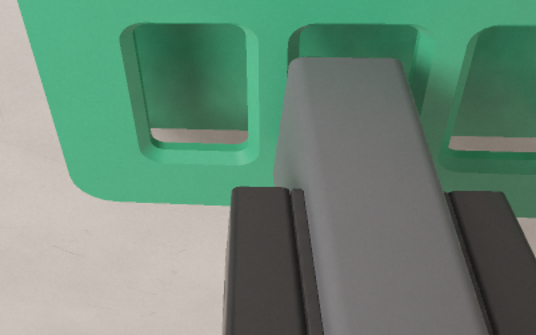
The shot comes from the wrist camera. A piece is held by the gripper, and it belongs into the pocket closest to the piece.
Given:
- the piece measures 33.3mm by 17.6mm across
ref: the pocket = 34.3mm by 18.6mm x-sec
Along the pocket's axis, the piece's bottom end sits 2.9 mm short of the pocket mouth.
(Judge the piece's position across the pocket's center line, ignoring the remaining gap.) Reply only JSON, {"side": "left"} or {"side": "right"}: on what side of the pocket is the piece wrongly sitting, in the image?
{"side": "left"}

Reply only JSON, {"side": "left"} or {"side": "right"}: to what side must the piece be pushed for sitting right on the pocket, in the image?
{"side": "right"}

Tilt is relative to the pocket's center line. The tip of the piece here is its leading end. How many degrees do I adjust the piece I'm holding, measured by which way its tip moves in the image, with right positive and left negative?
3.8°

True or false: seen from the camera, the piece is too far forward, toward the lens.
False

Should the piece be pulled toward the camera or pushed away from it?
pulled

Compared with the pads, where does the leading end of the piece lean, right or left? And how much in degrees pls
0.0 degrees

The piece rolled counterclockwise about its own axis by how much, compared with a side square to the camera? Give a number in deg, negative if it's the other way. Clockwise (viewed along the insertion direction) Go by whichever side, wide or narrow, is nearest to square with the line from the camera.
-14.6

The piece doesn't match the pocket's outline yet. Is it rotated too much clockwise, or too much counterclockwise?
It's rotated too much clockwise.

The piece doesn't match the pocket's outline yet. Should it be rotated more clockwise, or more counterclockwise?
It should be rotated more counterclockwise.

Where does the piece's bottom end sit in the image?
(332, 122)

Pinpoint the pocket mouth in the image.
(353, 103)

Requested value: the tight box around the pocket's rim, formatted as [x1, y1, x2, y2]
[295, 32, 424, 164]

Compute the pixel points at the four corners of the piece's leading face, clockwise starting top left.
(292, 56), (401, 58), (365, 178), (274, 176)

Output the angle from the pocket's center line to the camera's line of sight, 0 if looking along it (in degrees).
51.9

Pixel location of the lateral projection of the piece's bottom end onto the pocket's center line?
(355, 117)

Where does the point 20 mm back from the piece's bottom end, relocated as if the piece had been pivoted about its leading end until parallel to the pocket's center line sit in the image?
(345, 236)

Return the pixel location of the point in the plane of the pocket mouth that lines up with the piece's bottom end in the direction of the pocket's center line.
(330, 108)

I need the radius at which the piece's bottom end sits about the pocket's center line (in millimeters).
4.0
